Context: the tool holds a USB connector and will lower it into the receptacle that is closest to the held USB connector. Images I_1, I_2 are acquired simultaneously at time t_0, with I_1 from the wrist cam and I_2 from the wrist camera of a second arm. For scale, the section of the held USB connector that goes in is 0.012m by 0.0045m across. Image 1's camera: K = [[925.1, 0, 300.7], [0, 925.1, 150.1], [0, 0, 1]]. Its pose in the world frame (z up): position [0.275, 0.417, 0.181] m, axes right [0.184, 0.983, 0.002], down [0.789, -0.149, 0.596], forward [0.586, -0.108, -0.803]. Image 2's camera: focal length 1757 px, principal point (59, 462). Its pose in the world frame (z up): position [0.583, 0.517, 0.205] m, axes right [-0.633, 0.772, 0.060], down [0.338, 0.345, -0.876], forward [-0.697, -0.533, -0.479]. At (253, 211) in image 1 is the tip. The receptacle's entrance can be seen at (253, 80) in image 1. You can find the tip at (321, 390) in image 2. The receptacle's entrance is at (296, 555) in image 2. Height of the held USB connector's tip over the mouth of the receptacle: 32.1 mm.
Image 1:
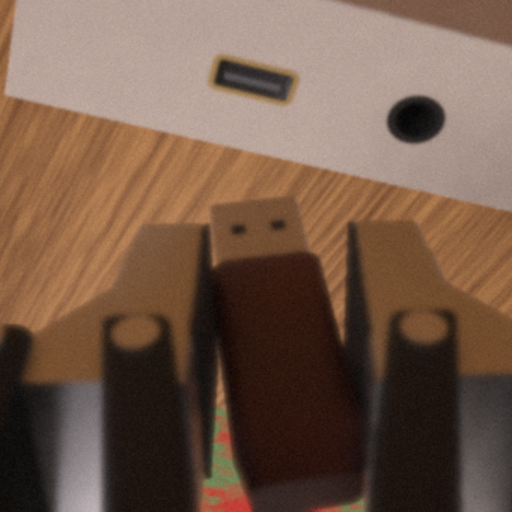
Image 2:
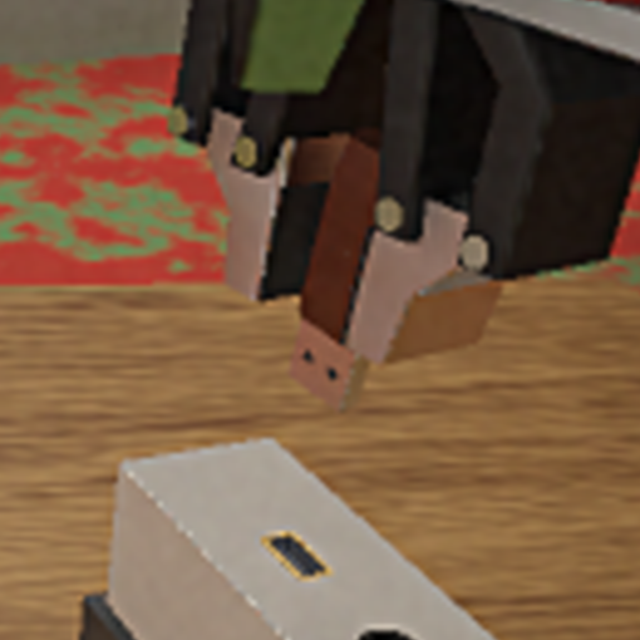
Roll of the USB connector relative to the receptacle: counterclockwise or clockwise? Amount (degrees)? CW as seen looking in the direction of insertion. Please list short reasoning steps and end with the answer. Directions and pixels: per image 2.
Across its tip, its midline runs from (295, 371) to (348, 410)
Matched to the receptacle, that would run from (303, 369) to (340, 412)
So it's rolled about 16° counterclockwise
Answer: Counterclockwise, 16°
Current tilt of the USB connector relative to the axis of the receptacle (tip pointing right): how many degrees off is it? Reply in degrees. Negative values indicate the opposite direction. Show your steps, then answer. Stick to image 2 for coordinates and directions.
Tip at (321, 390)
30 mm back along its center line: (366, 229)
If it were straight, that would be at (347, 214)
The difference has a component of 21.1 px right
At about 6.69 px/mm, that's 21.1 / 6.69 = 3.2 mm
Its tail end leans asin(3.2 / 30) = 6° that way, so its tip points left
Answer: -6
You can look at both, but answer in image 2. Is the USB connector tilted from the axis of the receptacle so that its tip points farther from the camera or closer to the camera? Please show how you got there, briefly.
If it were straight, the USB connector would be seen about 65° from end-on
It's seen about 57° from end-on
Its tail end leans 65 - 57 = 8° closer to the camera, so its tip points farther from the camera
Answer: Farther
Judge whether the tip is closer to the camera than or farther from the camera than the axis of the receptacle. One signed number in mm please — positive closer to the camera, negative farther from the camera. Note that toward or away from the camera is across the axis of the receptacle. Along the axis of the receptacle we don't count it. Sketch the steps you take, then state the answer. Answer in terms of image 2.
Image 2: tip at (321, 390), receptacle at (296, 555)
Image 1: tip at (253, 211), receptacle at (253, 80)
Let g be the gap along the axis, d the offset away from image 2's camera, and s the offset to the right in image 2
s ≈ 0.2 mm
In image 2 it looks 26.7 mm out along the axis: 0.86 g + 0.51 d = 26.7
In image 1 it looks 18.0 mm out along the axis: 0.54 g - 0.61 d - 0.59 s = 18.0
Solving: g = 31.9 mm, d = -1.5 mm
Answer: 1.5
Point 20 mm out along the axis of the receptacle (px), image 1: (248, 152)
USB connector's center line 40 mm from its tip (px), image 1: (302, 464)
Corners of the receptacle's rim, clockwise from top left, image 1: (220, 58), (294, 76), (286, 101), (212, 84)
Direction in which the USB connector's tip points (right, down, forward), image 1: [-0.17, -0.62, 0.77]
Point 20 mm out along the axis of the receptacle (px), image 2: (311, 452)
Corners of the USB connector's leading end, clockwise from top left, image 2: (285, 375), (305, 367), (358, 406), (338, 414)
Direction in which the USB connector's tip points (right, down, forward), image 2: [-0.14, 0.78, 0.61]
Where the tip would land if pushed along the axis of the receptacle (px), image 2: (296, 560)
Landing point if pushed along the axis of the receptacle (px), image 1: (260, 86)
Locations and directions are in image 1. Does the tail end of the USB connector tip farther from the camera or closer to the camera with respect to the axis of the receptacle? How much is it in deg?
Farther, 2°
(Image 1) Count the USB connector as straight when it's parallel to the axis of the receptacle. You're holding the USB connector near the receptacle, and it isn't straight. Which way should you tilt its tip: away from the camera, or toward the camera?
away
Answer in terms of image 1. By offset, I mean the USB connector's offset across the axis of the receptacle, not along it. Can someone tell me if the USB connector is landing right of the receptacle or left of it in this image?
It's landing right of it.
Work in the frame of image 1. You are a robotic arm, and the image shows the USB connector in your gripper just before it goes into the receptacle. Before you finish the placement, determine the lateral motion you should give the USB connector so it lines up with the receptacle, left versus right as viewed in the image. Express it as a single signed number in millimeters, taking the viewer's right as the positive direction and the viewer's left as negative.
-1.2 mm
